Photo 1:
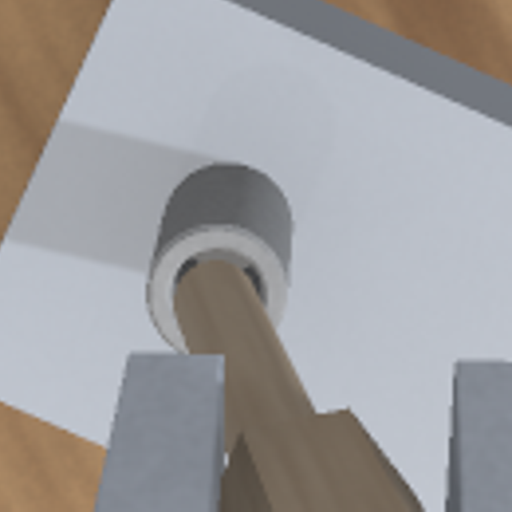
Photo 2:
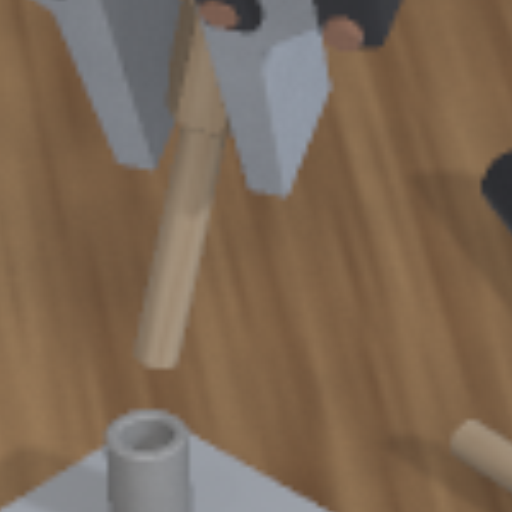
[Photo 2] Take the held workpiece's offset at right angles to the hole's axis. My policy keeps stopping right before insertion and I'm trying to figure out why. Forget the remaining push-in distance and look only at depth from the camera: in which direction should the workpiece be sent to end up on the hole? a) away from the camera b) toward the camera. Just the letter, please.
b
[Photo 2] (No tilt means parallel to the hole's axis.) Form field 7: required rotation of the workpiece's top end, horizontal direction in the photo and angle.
Left, 12.1°
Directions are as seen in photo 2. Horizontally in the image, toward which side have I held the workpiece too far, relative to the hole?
The right.
